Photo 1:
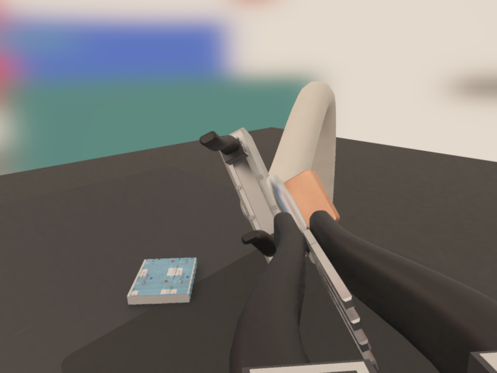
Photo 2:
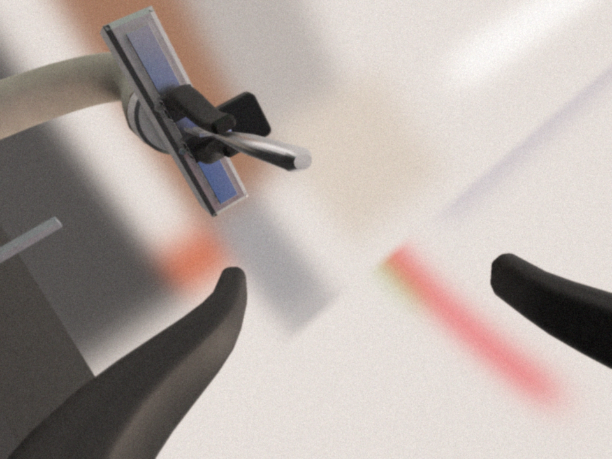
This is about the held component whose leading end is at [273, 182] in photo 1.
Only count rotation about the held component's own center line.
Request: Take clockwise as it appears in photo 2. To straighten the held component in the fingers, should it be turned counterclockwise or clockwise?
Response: Counterclockwise
